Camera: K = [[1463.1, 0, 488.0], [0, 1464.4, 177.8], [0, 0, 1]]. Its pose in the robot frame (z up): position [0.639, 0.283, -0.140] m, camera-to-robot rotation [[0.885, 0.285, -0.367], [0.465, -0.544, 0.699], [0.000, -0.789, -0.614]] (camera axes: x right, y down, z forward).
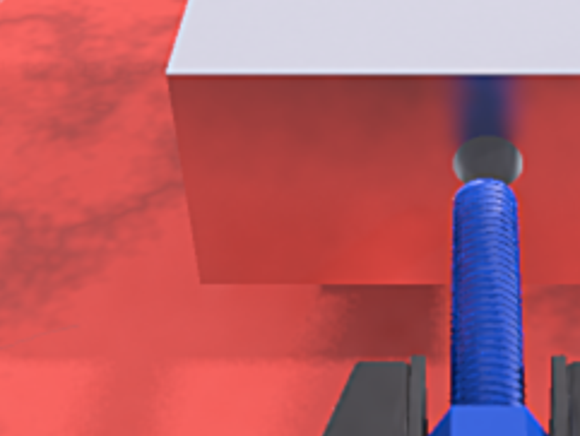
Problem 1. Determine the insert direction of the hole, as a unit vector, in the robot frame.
[-0.46, 0.89, 0.00]
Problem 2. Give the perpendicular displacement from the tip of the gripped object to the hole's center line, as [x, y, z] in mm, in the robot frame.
[0.2, 0.1, 2.4]
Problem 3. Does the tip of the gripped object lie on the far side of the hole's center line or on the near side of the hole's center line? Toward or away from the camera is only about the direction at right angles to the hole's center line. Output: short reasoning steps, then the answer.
Tip at (485, 203), hole at (488, 163)
Gap along the axis ≈ 2.8 mm
Pushed straight in, it lands at (485, 184)
Its miss has a component of 20.4 px to the far side
Scale that way ≈ 8.61 px/mm
Offset = 20.4 / 8.61 = 2.4 mm
So: Far side
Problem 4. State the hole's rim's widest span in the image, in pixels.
69
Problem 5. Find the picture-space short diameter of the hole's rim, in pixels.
55
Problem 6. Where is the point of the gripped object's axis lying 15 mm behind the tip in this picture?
(486, 314)
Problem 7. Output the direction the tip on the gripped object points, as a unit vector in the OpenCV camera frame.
[-0.01, -0.60, 0.80]
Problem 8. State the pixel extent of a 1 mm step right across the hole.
10.9
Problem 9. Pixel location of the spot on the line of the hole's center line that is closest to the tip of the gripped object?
(487, 182)
